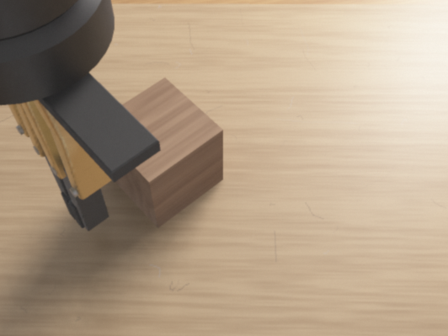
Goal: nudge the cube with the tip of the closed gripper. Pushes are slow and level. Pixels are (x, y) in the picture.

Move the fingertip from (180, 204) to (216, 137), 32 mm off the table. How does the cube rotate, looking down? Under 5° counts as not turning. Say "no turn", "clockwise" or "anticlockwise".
anticlockwise
